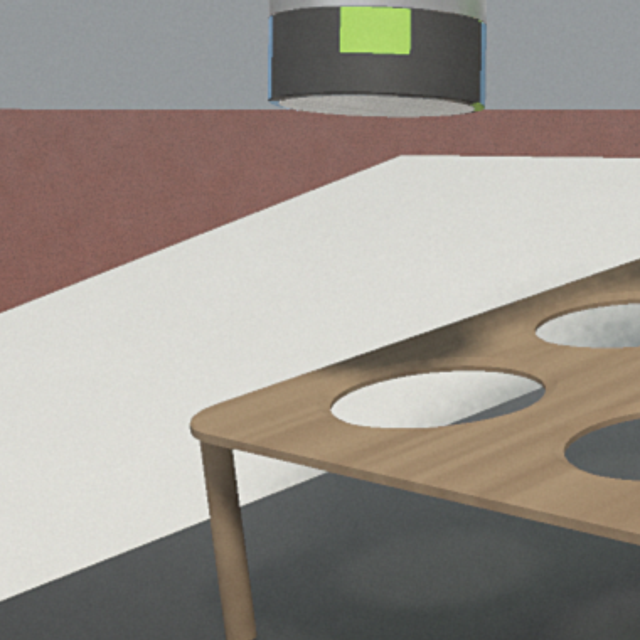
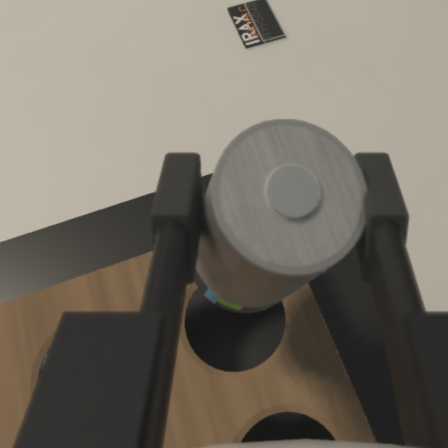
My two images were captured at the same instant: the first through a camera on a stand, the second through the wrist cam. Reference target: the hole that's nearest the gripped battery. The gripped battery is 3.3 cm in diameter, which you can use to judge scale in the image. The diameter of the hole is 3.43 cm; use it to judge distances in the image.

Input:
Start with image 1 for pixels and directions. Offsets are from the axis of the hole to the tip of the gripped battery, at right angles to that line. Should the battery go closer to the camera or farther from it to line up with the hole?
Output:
Closer
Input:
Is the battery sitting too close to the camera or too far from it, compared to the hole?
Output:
Too far
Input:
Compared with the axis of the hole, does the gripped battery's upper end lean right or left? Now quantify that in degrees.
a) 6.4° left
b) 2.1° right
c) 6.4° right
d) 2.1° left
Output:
c
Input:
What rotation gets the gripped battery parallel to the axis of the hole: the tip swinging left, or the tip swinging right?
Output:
Right
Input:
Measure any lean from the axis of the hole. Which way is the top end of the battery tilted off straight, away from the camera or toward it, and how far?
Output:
Away from the camera, 14.2 degrees
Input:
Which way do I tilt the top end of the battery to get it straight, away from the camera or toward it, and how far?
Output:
Toward the camera, 14.2 degrees
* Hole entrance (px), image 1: (437, 390)
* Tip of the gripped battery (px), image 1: (377, 106)
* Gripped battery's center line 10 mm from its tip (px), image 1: (378, 40)
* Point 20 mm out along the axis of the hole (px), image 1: (426, 267)
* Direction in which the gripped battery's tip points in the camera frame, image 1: [-0.02, 1.00, 0.06]
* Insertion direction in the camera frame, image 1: [0.07, 0.95, 0.32]
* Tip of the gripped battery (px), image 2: (244, 252)
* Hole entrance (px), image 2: (235, 317)
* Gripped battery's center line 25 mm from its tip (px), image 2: (260, 232)
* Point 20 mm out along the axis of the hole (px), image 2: (232, 296)
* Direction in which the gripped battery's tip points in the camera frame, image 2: [-0.18, 0.44, 0.88]
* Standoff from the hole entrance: 45.0 mm
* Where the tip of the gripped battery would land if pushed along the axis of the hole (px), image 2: (247, 306)
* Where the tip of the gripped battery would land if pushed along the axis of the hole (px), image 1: (405, 389)
